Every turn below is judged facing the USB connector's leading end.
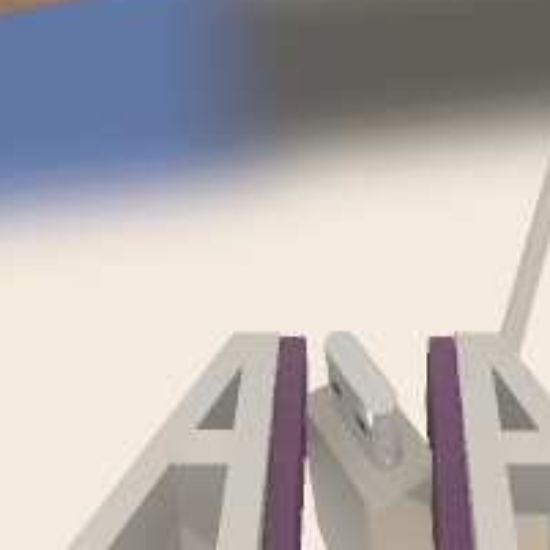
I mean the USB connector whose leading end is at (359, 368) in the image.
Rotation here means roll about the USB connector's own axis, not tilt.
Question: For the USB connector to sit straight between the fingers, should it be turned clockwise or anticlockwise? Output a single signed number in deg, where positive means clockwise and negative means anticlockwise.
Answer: 31
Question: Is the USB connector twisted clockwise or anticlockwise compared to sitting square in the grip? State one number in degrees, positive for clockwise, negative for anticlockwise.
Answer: -31
